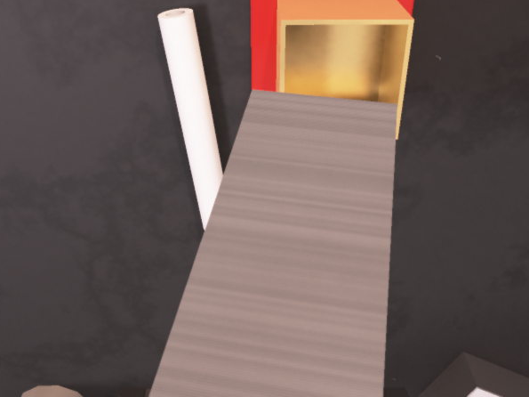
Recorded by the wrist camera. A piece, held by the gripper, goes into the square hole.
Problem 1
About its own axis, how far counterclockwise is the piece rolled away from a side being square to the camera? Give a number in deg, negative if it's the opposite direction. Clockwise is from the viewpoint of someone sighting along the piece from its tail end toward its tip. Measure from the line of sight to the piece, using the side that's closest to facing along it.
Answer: +5
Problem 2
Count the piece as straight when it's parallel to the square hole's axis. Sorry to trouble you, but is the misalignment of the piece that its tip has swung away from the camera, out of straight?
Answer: No
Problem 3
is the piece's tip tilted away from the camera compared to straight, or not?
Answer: no
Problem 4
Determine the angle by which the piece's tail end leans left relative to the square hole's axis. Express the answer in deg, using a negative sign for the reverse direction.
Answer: +16
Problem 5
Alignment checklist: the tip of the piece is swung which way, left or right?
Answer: right
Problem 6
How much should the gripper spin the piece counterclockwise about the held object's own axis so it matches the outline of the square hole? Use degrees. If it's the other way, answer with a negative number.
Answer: 0
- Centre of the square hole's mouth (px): [342, 83]
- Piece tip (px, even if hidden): [320, 147]
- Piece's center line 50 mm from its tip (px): [296, 279]
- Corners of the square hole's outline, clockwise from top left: [285, 24], [408, 24], [393, 135], [283, 135]
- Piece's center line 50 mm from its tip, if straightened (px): [341, 244]
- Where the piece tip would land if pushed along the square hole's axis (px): [307, 85]
